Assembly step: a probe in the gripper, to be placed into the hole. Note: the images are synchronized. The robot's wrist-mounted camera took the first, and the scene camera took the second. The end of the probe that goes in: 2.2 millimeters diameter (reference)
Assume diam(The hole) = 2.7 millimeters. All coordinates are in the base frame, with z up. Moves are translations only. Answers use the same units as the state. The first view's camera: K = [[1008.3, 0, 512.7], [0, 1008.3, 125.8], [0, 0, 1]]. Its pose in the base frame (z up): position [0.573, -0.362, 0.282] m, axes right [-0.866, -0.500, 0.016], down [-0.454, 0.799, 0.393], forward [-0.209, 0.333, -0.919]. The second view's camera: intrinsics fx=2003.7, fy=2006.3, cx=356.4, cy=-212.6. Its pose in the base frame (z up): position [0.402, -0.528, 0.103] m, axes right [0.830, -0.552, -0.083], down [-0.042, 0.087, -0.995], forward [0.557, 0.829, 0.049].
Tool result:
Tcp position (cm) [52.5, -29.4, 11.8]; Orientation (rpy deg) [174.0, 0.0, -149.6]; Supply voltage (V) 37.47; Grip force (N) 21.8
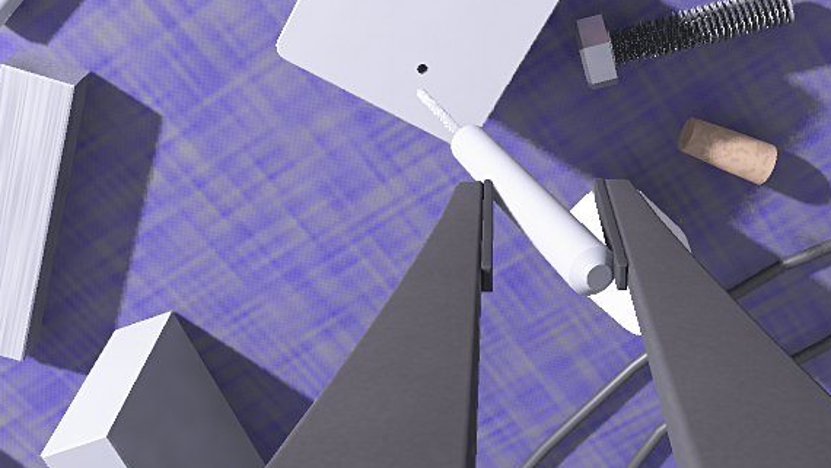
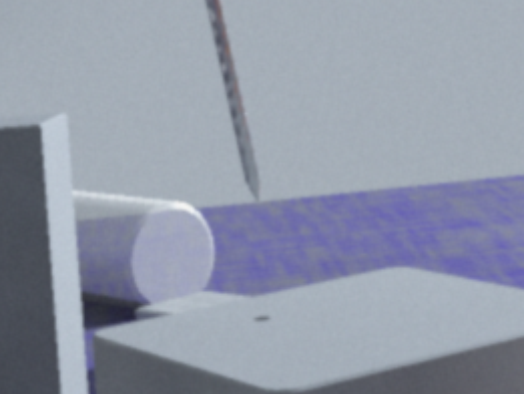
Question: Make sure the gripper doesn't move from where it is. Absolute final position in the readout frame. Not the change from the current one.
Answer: [52.5, -29.4, 11.8]
